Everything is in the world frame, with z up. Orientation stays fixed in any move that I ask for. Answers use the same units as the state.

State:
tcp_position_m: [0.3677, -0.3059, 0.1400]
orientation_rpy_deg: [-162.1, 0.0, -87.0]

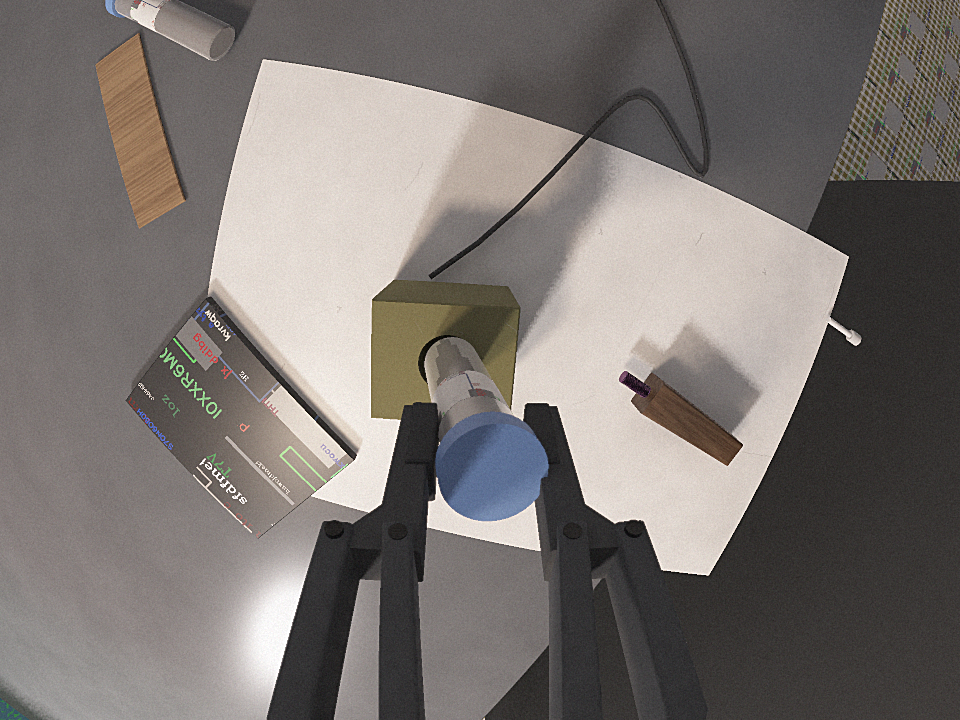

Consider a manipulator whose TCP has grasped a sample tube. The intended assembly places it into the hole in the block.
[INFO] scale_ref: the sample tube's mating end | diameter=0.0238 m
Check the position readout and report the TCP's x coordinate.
0.3677 m
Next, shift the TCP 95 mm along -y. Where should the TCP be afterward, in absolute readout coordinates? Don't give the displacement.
[0.3677, -0.4009, 0.1400]
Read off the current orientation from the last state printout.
[-162.1, 0.0, -87.0]
